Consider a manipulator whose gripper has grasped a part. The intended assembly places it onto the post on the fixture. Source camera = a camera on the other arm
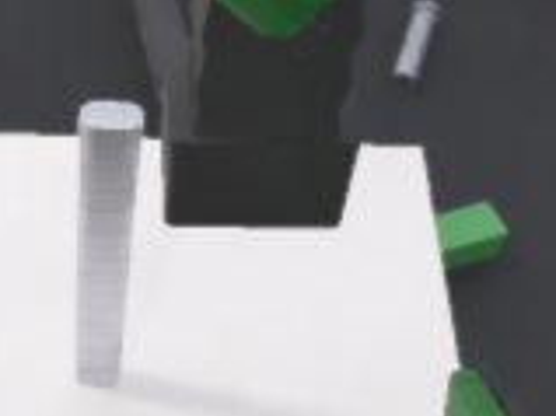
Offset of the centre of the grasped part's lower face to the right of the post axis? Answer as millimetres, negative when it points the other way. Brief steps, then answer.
Bottom at (246, 179), post at (111, 115)
Gap along the axis ≈ 7.9 mm
Pushed straight on, it lands at (236, 225)
Its miss has a component of 138.2 px right
Scale that way ≈ 8.82 px/mm
Offset = 138.2 / 8.82 = 15.7 mm
Answer: 15.7
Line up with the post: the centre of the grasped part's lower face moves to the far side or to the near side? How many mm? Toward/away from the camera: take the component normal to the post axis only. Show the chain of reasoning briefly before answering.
Bottom at (246, 179), post at (111, 115)
Gap along the axis ≈ 7.9 mm
Pushed straight on, it lands at (236, 225)
Its miss has a component of 94.3 px to the near side
Scale that way ≈ 6.8 px/mm
Offset = 94.3 / 6.8 = 13.9 mm
Answer: 13.9 mm to the far side
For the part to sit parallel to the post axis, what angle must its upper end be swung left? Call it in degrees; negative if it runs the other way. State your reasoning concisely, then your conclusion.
Bottom at (246, 179)
10 mm back along its center line: (257, 106)
If it were straight, that would be at (261, 114)
The difference has a component of 3.9 px left
At about 10.48 px/mm, that's 3.9 / 10.48 = 0.4 mm
Its upper end leans asin(0.4 / 10) = 2° that way, so its bottom points right
Answer: -2
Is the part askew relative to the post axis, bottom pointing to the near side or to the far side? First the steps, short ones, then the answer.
If it were straight, the part would be seen about 40° from end-on
It's seen about 46° from end-on
Its upper end leans 46 - 40 = 6° to the far side, so its bottom points to the near side
Answer: Near side
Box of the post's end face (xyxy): [80, 101, 143, 129]
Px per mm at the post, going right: 8.5
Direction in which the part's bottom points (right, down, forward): [0.04, 0.64, 0.76]
